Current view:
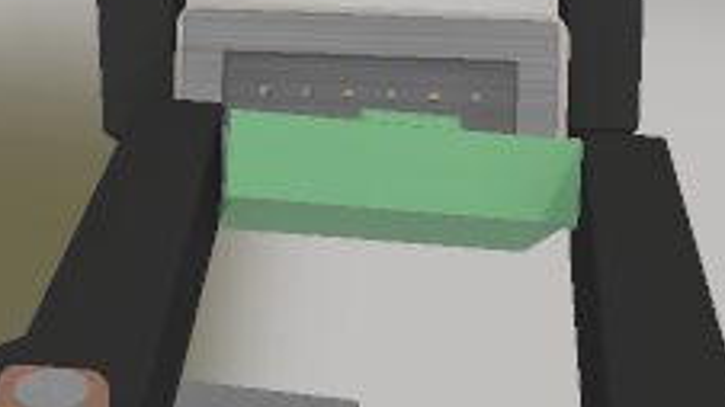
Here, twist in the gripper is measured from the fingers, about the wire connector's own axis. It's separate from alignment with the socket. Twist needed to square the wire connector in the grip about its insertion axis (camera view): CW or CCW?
CW

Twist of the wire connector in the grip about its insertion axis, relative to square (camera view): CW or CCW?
CCW

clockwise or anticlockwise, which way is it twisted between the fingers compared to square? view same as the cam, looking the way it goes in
anticlockwise

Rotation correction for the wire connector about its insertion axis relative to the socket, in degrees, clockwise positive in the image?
-2

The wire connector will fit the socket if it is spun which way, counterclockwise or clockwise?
counterclockwise

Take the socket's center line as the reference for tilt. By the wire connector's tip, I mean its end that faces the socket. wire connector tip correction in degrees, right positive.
12

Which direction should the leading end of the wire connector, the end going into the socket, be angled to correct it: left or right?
right

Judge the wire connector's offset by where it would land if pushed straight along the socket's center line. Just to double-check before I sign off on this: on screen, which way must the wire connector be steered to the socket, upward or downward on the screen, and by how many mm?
Upward, 10.9 mm

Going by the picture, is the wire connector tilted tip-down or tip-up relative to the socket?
tip-down

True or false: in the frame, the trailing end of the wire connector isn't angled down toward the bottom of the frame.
True

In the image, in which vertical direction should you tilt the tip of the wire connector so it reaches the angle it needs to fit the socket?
Up
